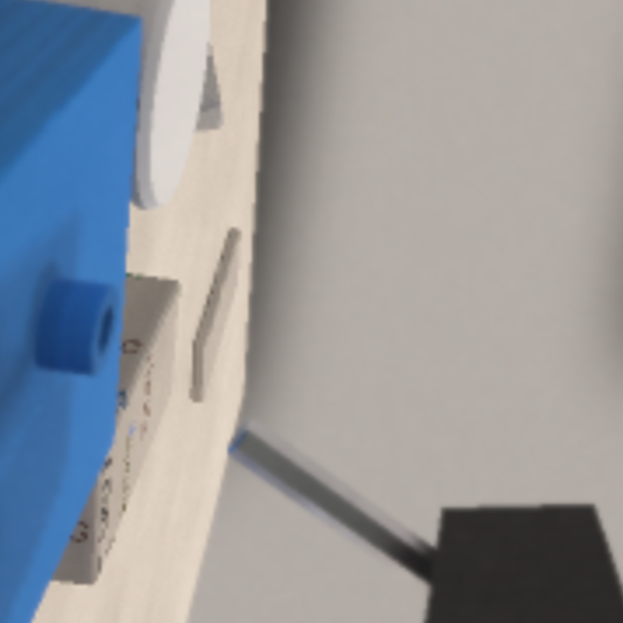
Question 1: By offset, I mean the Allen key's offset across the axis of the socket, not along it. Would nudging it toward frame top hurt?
No
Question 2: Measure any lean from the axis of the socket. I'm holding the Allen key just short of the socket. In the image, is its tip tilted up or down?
Up
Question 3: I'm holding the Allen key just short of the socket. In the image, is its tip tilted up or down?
Up
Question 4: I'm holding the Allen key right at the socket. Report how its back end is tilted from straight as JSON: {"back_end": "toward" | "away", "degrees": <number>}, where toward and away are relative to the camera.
{"back_end": "away", "degrees": 17}
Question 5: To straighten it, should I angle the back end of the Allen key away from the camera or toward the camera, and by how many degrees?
Toward the camera, 17 degrees
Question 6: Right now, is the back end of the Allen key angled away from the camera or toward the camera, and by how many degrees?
Away from the camera, 17 degrees
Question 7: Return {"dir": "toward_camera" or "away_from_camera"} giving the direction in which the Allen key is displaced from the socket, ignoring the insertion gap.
{"dir": "away_from_camera"}
